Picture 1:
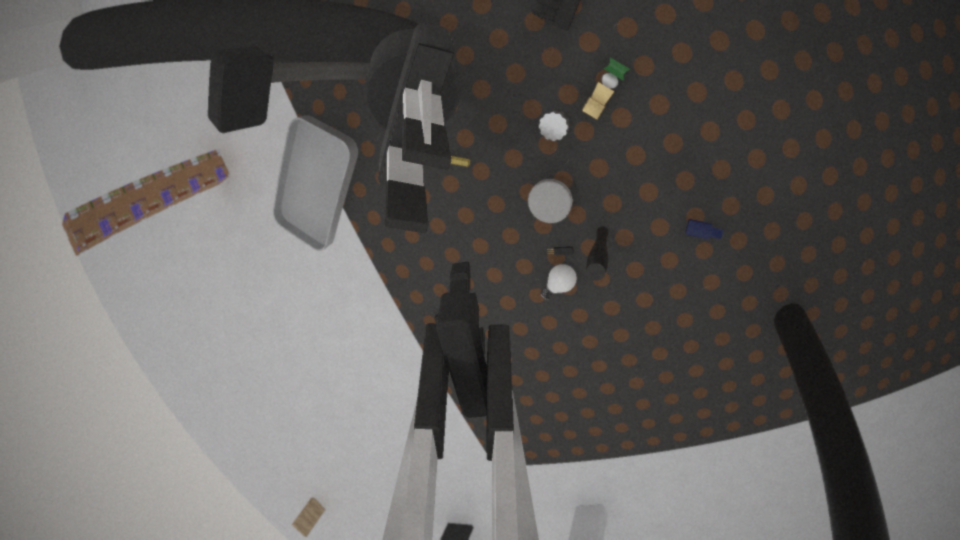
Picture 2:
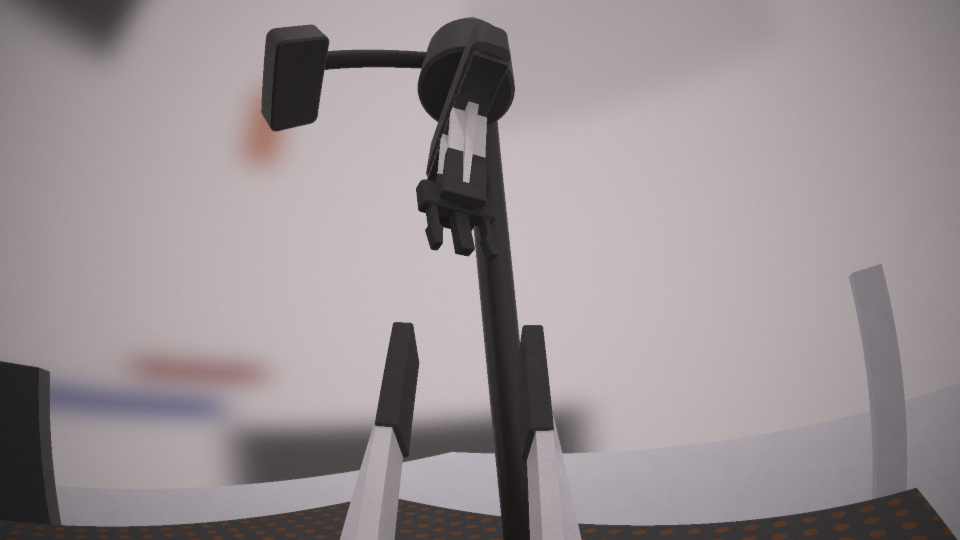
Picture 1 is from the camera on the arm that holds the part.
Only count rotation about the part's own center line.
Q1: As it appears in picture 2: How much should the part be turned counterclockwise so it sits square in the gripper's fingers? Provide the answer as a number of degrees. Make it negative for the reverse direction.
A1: 11
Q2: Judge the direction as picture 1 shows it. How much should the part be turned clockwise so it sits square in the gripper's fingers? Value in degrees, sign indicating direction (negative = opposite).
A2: 11
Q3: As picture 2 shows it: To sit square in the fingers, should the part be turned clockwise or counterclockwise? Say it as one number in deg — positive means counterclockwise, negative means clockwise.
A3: 11
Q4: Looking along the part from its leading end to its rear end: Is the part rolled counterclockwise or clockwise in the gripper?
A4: Clockwise
